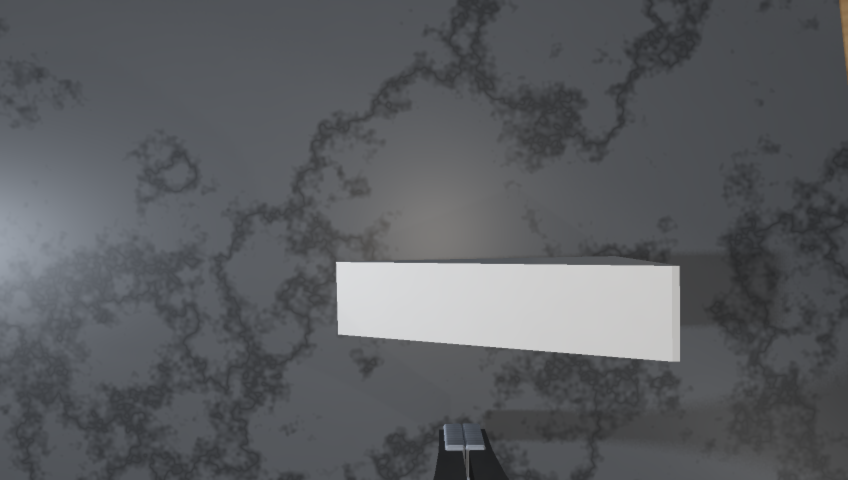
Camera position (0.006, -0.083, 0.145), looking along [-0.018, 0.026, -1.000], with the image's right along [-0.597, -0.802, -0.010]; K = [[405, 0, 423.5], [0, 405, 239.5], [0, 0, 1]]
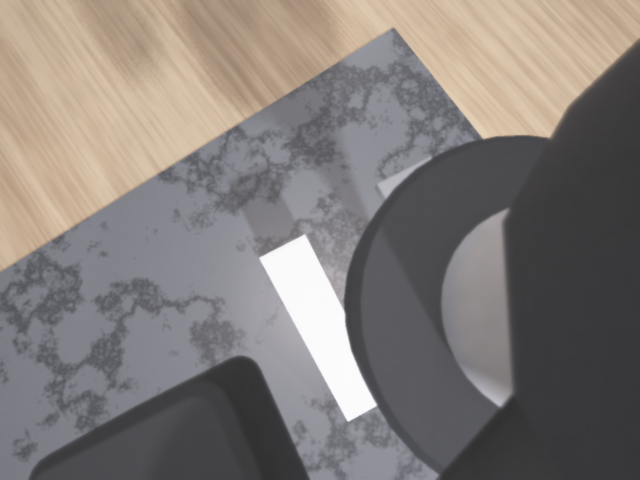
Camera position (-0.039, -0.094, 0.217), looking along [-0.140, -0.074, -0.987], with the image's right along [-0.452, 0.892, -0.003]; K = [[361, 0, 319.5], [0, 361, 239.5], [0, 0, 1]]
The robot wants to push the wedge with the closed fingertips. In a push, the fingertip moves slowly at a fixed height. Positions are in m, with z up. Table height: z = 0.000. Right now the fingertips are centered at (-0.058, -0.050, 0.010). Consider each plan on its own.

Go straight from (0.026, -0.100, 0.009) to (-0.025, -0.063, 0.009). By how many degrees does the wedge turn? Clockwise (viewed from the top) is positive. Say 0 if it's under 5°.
-33

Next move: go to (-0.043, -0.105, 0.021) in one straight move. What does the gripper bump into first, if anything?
The wedge

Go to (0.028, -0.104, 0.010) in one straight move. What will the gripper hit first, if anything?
The wedge
